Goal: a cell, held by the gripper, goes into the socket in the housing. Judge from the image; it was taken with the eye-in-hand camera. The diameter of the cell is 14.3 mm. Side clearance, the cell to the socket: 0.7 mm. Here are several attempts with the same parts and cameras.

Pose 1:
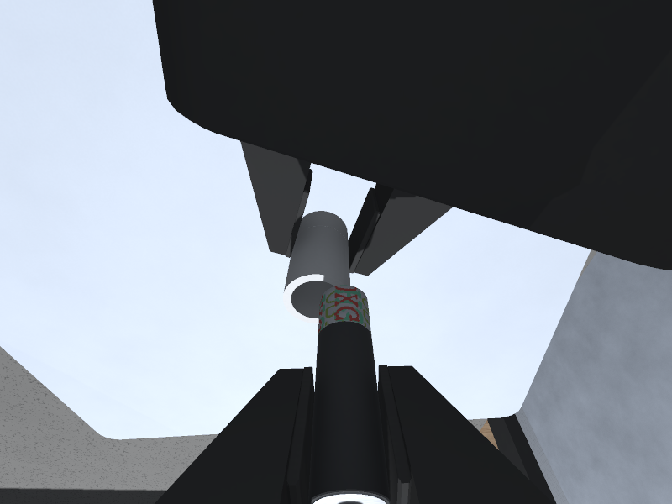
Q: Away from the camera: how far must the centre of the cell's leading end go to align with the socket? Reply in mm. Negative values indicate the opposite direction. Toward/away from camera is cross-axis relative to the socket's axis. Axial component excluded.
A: -0.1

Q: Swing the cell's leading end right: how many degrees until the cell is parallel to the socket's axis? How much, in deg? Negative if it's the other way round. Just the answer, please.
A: 0.0

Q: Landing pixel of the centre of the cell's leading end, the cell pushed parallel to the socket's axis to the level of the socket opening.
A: (343, 301)

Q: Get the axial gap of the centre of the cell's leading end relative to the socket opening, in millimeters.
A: 0.4 mm

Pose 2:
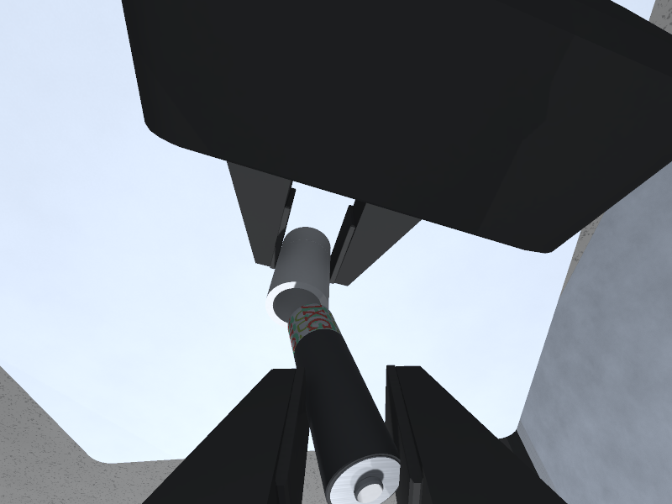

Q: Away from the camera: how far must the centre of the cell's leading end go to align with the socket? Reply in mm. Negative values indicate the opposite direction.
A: -0.4

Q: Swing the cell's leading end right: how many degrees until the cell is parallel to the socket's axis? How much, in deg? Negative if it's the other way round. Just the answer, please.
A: 13.6

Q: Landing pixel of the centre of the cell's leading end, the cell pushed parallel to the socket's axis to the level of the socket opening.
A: (311, 310)

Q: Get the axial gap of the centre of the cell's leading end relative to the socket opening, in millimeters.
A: 6.2 mm

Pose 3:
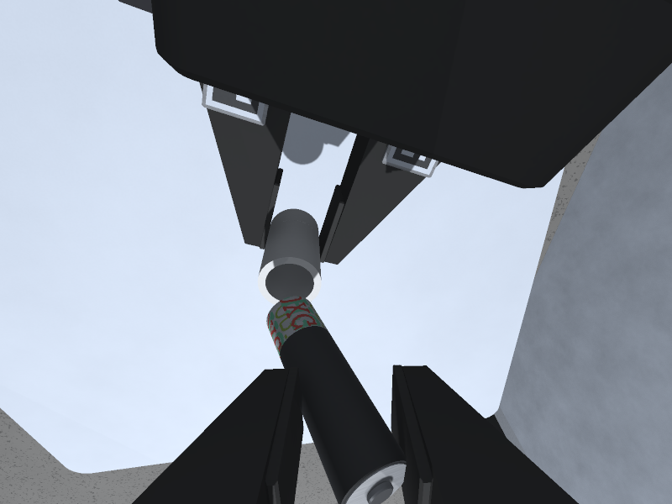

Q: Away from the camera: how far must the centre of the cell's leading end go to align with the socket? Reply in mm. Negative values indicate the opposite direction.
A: -2.7

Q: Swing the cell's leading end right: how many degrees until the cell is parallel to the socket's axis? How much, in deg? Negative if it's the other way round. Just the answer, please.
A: 20.4

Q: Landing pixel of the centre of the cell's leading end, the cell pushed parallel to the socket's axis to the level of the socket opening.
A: (291, 290)

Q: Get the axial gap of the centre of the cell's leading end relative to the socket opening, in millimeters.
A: 12.0 mm

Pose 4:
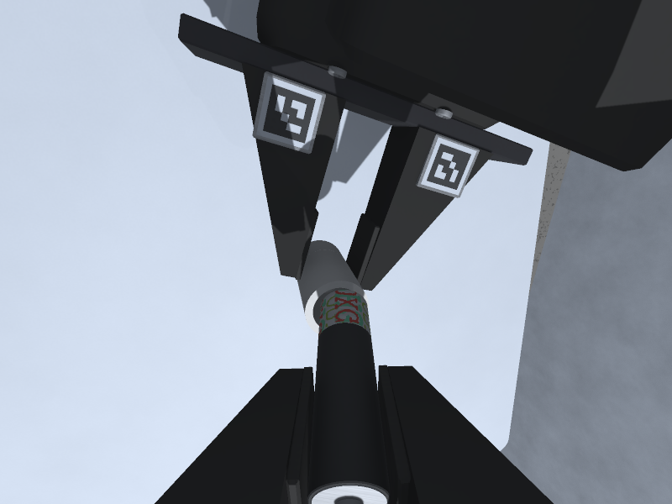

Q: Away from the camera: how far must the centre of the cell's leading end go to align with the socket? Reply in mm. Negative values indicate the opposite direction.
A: 1.9

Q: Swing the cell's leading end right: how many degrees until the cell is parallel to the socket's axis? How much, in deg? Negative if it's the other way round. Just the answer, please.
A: -14.7

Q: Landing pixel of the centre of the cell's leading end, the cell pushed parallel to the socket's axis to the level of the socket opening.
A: (341, 302)

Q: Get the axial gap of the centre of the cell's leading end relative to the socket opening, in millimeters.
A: 2.9 mm

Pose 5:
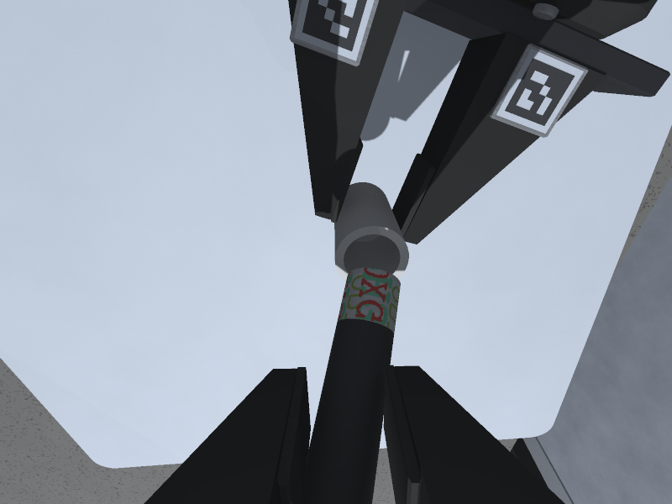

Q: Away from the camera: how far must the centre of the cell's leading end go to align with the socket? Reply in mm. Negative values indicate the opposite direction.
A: -3.3

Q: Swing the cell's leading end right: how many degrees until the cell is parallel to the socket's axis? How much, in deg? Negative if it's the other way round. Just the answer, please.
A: -19.0

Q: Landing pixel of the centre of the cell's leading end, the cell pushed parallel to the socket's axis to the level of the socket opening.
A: (371, 269)

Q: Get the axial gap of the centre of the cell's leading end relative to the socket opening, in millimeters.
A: 4.8 mm

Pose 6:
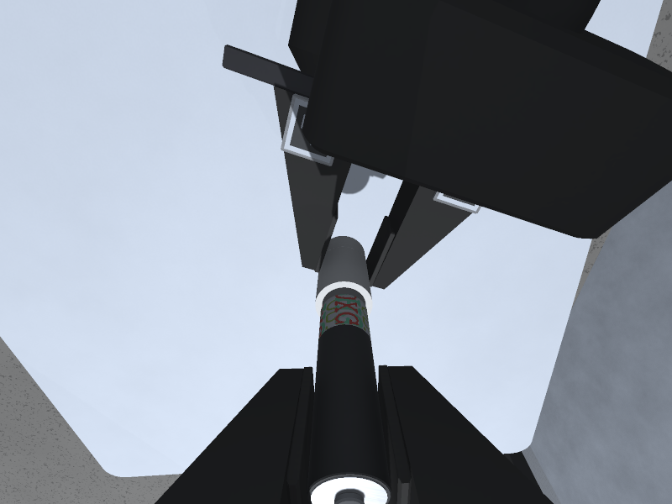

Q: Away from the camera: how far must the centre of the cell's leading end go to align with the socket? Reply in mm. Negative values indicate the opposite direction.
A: 7.6

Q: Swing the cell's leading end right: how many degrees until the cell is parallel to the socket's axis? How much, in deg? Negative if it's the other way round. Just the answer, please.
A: 0.1

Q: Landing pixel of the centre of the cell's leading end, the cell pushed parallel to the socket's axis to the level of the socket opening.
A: (343, 287)

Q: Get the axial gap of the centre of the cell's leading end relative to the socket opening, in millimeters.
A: 13.6 mm

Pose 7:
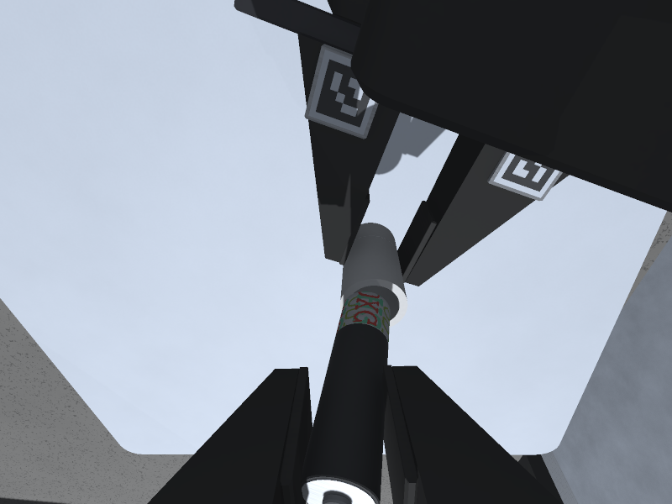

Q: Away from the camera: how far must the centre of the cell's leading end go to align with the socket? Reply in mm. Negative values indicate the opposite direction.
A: -0.5

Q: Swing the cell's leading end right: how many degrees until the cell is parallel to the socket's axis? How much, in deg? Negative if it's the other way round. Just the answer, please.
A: -6.8

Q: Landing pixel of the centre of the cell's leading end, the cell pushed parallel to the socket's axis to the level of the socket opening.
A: (366, 307)

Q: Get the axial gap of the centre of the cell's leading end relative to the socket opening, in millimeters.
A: 0.9 mm

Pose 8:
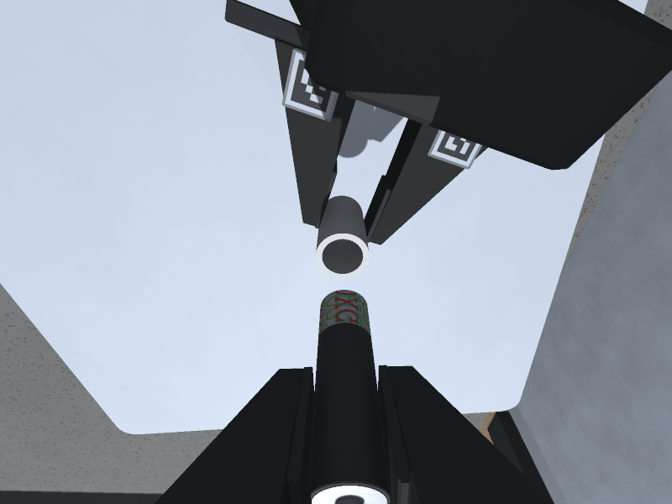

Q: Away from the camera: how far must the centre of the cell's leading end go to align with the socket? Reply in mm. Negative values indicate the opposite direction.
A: 0.0

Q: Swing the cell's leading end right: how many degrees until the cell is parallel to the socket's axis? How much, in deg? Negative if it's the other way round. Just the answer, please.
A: 0.0

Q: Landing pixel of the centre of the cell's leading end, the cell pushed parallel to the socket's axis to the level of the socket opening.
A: (342, 257)

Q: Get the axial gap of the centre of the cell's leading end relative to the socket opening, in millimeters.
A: 28.8 mm
